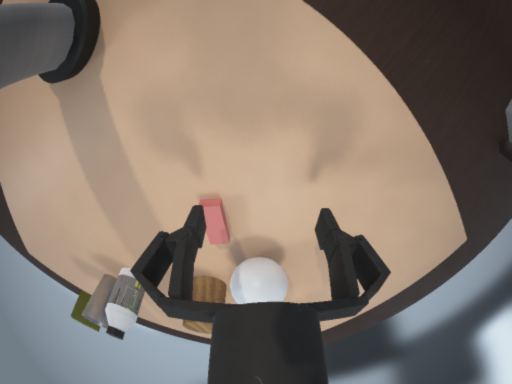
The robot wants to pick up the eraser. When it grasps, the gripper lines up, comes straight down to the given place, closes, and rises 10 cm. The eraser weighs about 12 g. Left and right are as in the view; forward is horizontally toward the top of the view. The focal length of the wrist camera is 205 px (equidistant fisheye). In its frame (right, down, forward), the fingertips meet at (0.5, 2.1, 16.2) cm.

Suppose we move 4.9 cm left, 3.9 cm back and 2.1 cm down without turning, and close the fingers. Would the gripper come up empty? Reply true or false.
true

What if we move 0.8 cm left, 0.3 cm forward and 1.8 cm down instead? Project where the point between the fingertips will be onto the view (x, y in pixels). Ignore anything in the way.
(251, 201)

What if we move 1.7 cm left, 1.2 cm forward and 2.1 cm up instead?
(238, 227)
